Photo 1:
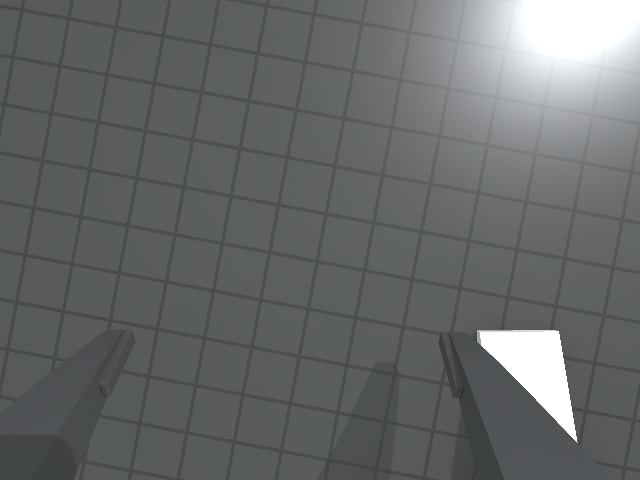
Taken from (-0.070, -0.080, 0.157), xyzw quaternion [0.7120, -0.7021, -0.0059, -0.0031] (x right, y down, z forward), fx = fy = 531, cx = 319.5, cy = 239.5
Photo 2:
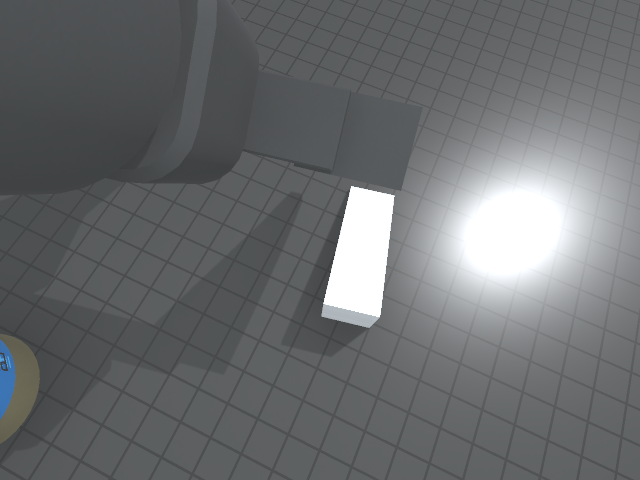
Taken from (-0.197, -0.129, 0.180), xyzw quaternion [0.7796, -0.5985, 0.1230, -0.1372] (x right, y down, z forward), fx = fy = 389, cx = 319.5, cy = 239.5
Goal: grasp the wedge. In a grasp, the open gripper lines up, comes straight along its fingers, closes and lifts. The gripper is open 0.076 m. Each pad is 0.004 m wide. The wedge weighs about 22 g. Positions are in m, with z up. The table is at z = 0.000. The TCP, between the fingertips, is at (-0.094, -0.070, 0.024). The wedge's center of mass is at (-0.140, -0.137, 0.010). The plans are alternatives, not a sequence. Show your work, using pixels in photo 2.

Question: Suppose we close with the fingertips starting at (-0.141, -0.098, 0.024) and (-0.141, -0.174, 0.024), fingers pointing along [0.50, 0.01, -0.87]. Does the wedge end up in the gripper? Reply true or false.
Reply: Open fingertips: (272, 236) and (447, 279)
Their height above the table: 0.024 m
Way in: clear.
Between the pads: nothing. They close 0.003 m to the side of it.
Answer: false

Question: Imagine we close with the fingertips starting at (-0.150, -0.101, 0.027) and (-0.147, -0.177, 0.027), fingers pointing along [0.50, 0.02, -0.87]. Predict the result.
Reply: Open fingertips: (272, 253) and (454, 294)
Their height above the table: 0.027 m
Way in: clear.
Between the pads: nothing. They close 0.003 m to the side of it.
Answer: The fingers miss it, and close on air.

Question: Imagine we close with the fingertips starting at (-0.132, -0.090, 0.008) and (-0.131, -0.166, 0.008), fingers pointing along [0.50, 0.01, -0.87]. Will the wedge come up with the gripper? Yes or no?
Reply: Open fingertips: (264, 227) and (422, 265)
Their height above the table: 0.008 m
Way in: clear.
The fingers overlap it by 0.015 m from their tips.
Width at the pads: 0.022 m
Once gripped, the pads press on it head-on.
Weight: about 22 g
Center of mass: (358, 265)
The pads can hold that.
Answer: Yes

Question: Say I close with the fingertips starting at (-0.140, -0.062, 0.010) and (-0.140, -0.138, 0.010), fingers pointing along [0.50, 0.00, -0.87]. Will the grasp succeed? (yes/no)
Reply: Open fingertips: (202, 226) and (360, 265)
Their height above the table: 0.010 m
Way in: a finger hits the wedge at (363, 277).
Answer: no

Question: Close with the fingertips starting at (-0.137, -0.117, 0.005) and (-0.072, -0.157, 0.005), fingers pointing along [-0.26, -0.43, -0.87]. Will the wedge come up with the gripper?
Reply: Open fingertips: (317, 253) and (420, 159)
Their height above the table: 0.005 m
Way in: clear.
The fingers overlap it by 0.007 m from their tips.
They meet a corner or a slope.
That's too steep for friction to hold.
Answer: No.
